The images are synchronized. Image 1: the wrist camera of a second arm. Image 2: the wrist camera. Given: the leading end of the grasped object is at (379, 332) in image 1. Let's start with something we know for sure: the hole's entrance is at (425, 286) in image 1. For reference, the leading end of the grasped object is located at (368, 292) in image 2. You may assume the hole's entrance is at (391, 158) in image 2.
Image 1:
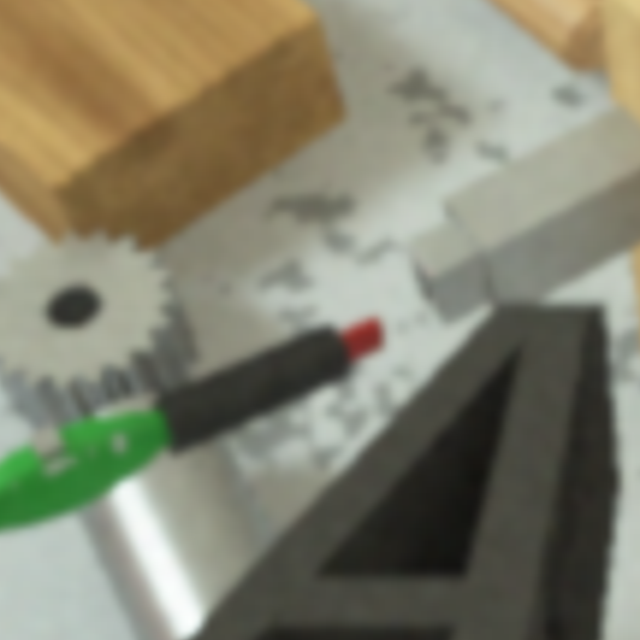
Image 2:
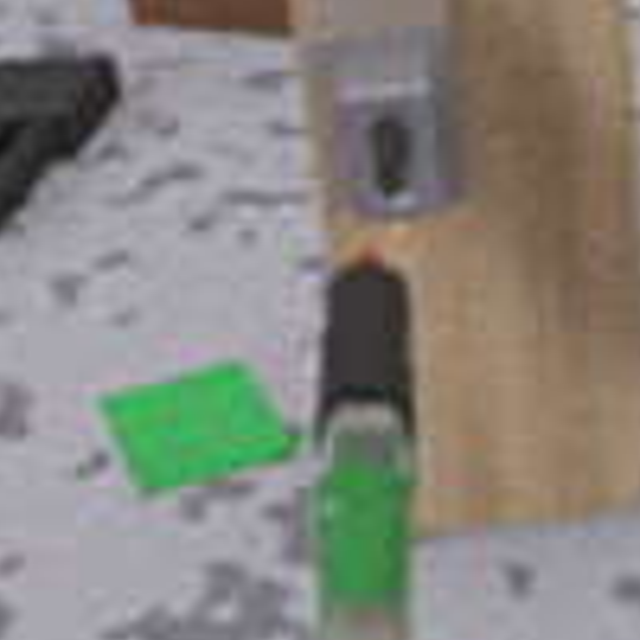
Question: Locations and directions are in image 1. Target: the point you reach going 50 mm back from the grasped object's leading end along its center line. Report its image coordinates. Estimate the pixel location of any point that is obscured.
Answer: (23, 490)

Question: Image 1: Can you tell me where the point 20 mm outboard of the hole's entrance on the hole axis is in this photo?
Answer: (290, 359)

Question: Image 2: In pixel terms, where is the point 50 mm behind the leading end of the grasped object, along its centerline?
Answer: (363, 592)

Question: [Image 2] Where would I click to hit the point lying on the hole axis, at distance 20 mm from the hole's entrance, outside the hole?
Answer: (396, 273)

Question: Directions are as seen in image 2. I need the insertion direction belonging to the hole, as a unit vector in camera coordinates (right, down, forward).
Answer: [-0.01, -0.68, 0.74]

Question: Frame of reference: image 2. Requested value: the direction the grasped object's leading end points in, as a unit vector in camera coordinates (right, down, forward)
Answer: [0.00, -0.56, 0.83]

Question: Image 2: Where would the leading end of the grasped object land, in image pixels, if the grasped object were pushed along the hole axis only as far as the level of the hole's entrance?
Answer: (367, 252)

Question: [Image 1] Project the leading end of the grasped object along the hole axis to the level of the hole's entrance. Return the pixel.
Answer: (423, 308)

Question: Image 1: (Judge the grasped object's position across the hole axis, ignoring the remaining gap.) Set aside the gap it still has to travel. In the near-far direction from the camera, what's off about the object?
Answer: It's too far from the camera.

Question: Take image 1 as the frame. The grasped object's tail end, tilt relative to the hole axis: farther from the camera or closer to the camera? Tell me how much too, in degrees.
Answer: Closer, 7 degrees

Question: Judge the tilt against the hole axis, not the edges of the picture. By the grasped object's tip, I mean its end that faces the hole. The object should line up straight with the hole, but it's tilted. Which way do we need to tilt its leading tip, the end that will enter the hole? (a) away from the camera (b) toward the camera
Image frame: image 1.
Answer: b

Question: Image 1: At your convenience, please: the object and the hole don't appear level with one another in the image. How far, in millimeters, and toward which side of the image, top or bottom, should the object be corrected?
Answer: Toward the top, 2.5 mm

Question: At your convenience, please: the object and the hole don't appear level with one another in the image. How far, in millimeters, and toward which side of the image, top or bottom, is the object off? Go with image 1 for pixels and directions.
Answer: Toward the bottom, 2.5 mm

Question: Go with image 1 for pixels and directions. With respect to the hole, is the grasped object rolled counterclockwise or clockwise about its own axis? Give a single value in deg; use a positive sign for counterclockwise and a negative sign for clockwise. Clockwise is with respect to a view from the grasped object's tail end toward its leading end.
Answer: -7

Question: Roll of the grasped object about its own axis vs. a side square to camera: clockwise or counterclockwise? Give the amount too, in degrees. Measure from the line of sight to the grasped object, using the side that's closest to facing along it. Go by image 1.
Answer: Unclear from this view: somewhere between 9 degrees clockwise and 44 degrees counterclockwise. A closer look or another angle would help.

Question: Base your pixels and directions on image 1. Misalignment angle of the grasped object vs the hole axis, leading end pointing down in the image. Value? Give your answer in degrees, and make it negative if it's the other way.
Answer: 5

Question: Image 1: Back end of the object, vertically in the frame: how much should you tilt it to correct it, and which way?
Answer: 5°, down
